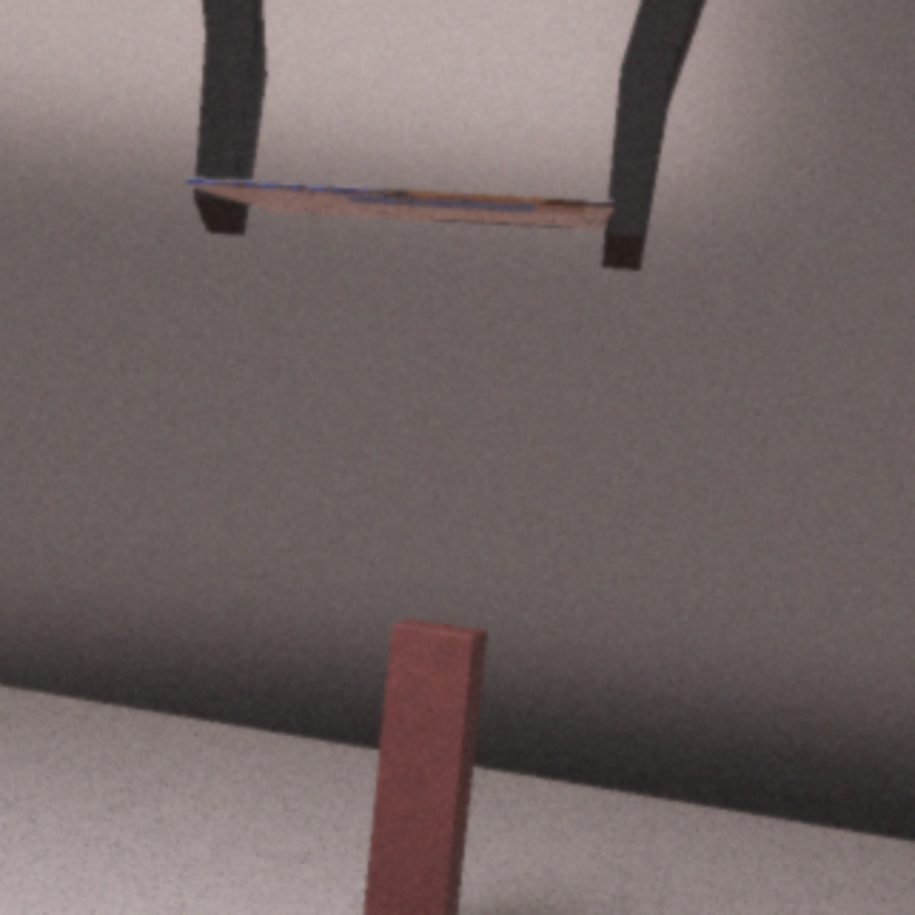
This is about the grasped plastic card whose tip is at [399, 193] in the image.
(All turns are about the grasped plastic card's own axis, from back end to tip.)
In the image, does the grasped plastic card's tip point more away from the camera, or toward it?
Toward

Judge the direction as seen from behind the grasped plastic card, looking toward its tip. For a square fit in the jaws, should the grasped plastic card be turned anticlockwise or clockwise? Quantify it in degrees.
Anticlockwise, 2°
